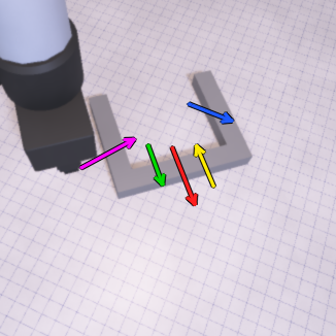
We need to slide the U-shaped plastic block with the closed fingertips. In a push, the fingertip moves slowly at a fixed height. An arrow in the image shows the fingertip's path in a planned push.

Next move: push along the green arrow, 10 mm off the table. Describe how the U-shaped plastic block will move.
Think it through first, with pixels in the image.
The push goes from (148, 145) to (162, 184).
In the image, it goes mostly down.
The center of mass is at (171, 142).
The push's line passes left of the center of mass.
Pushing down, left of the center of mass, turns it counterclockwise.
Answer: It slides, and turns counterclockwise by about 10° (seen from above).
